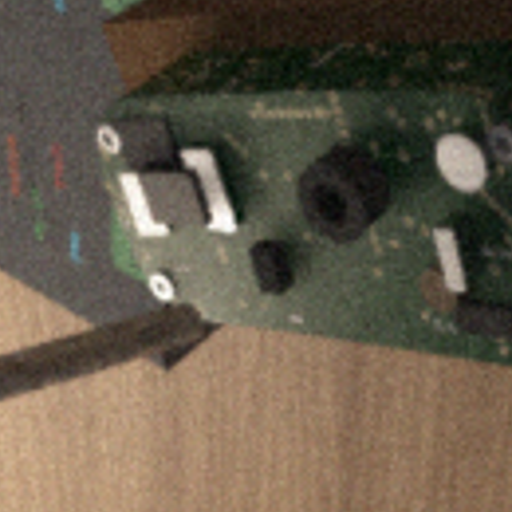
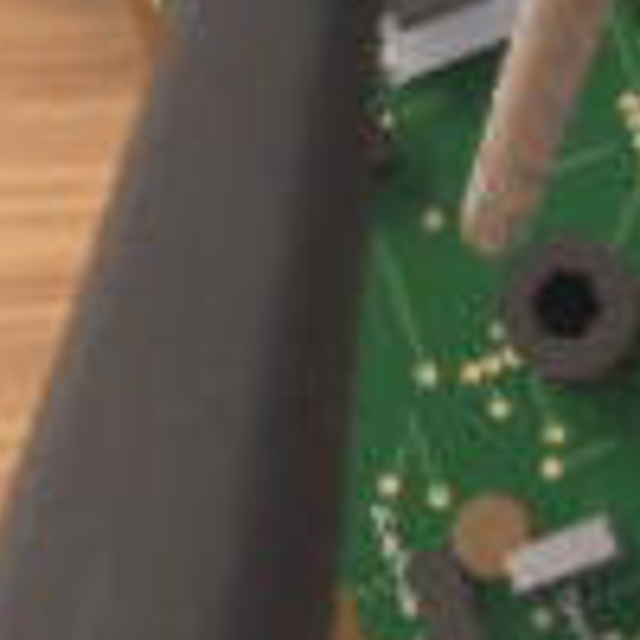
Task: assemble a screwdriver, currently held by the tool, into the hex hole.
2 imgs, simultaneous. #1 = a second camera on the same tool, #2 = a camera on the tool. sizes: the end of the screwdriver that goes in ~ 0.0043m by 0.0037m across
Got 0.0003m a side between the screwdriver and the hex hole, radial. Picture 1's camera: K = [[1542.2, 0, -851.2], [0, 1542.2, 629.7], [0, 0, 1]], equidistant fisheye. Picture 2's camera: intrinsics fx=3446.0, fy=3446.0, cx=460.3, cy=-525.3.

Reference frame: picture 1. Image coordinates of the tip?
(191, 321)
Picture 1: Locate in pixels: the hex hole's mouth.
(330, 205)
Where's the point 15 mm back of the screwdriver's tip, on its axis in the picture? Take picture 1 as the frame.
(96, 349)
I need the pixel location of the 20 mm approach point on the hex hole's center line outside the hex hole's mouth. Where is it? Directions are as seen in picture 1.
(237, 285)
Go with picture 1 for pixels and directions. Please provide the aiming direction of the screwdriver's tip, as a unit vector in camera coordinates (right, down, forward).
[0.95, -0.28, 0.09]
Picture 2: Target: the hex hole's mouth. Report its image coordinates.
(567, 305)
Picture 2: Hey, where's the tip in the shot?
(493, 226)
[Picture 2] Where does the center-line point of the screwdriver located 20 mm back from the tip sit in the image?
(527, 121)
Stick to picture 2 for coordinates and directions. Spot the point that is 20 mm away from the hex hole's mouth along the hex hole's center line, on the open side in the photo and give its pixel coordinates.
(514, 252)
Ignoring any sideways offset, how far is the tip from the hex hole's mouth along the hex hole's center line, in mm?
29 mm
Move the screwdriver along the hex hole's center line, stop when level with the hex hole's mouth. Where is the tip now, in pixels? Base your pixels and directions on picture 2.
(572, 305)
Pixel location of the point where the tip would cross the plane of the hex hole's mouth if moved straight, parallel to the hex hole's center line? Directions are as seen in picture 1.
(330, 202)
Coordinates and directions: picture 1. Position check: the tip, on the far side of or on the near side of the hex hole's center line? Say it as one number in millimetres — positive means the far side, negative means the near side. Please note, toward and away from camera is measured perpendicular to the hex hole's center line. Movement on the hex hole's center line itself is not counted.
0
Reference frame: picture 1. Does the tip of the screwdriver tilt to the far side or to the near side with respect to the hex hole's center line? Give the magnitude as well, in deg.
9.3 degrees to the far side
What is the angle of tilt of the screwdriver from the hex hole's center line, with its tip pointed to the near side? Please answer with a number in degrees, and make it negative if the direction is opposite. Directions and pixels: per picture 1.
-9.3
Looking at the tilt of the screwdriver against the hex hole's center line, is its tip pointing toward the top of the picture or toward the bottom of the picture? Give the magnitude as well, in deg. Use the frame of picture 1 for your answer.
14.9 degrees down
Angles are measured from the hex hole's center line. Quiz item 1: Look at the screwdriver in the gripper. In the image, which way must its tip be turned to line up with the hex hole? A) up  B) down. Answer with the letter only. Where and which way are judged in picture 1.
A
